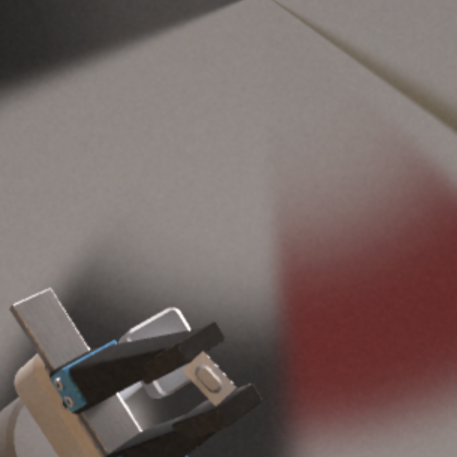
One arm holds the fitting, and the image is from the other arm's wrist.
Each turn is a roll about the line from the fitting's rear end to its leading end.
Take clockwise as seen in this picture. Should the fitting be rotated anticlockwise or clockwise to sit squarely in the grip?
Clockwise
